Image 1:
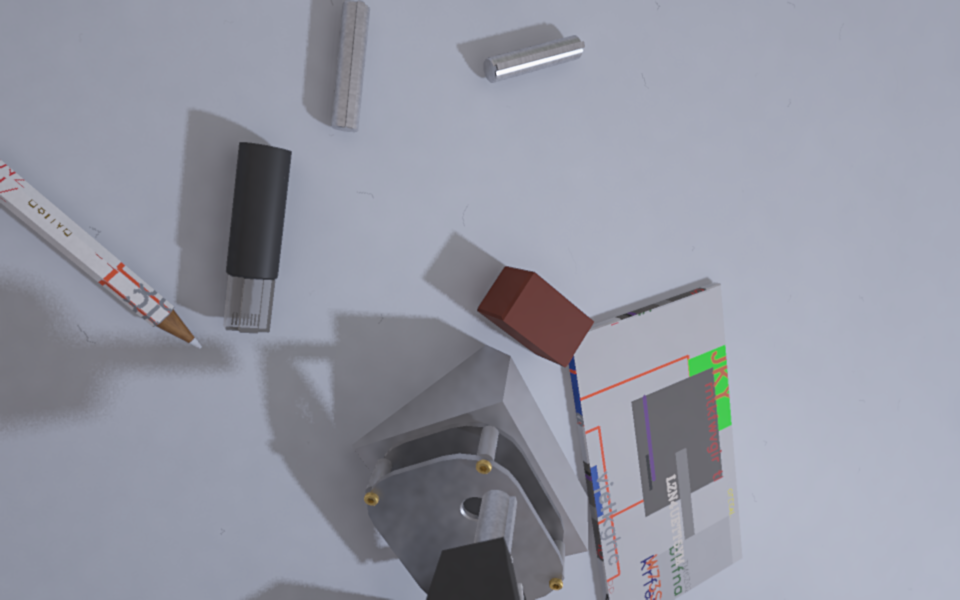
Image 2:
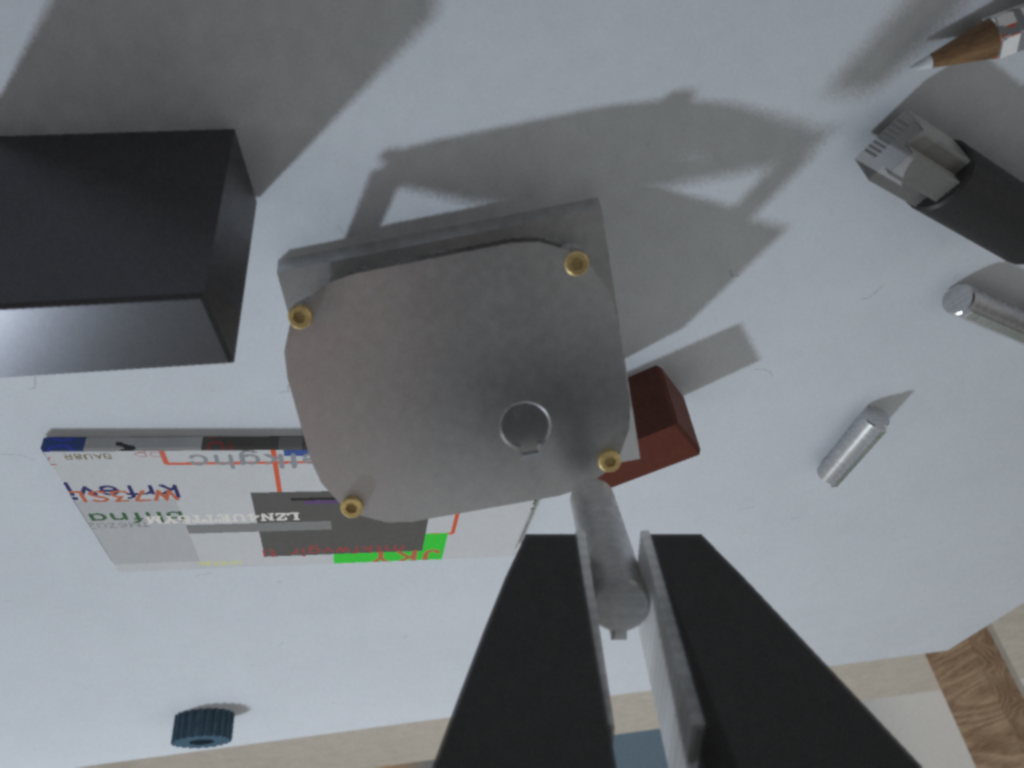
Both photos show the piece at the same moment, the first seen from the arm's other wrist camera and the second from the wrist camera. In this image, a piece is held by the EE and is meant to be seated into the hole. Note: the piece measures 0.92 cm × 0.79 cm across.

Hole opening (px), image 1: [476, 509]
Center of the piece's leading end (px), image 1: [497, 499]
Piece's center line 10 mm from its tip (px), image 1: [492, 529]
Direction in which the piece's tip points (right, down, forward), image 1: [0.15, -0.47, 0.87]
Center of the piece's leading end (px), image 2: [591, 498]
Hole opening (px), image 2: [525, 426]
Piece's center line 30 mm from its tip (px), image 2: [615, 587]
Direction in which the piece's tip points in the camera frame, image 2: [0.00, -0.25, 0.97]
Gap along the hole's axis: 9 mm
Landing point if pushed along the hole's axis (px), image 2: [586, 478]
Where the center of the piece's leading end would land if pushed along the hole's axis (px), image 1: [500, 475]
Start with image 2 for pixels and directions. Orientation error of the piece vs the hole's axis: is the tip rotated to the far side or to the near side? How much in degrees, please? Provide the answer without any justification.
Far side, 1 degree
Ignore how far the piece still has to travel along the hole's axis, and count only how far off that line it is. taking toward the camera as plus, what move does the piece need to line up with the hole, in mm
+12 mm
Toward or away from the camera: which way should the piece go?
Toward the camera
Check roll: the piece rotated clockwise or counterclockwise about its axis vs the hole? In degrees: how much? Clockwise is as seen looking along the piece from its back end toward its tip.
Clockwise, 11 degrees
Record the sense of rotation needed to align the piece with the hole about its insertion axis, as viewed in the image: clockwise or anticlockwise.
anticlockwise
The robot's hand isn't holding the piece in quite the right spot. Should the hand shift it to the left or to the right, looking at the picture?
It should shift it to the left.
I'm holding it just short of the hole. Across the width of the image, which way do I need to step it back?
To the left.
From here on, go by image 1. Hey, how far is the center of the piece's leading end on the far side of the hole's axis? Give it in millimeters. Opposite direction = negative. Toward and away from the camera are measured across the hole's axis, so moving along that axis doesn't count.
-15
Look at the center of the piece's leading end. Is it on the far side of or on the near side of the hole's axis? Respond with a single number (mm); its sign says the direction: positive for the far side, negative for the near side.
-15
